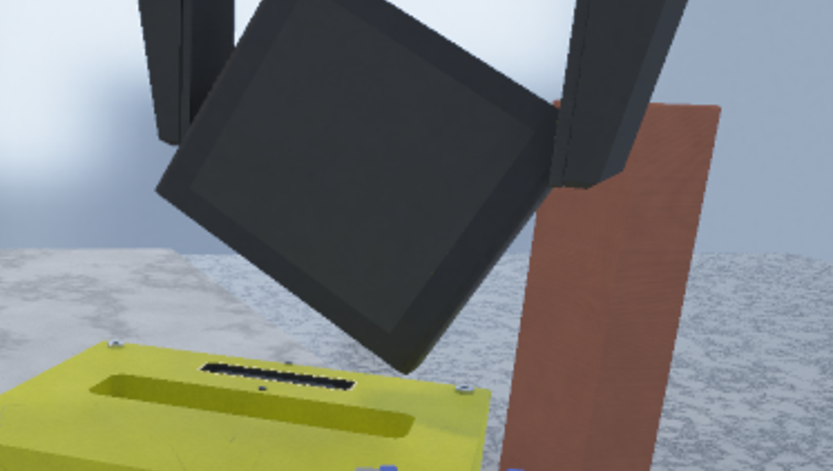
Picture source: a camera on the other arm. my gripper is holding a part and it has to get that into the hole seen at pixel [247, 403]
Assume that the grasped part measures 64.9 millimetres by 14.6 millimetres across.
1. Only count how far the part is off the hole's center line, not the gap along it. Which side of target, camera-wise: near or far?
Far.
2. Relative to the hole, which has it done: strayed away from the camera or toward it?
away
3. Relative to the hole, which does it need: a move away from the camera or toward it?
toward
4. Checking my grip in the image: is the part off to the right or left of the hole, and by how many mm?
Right, 6 mm
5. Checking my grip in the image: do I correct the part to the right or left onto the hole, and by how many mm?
Left, 6 mm
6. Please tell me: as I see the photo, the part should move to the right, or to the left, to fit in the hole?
To the left
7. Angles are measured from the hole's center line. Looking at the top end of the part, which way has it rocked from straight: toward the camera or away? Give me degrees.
Toward the camera, 6.7°
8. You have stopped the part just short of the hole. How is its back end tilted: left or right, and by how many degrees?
Right, 28.2°
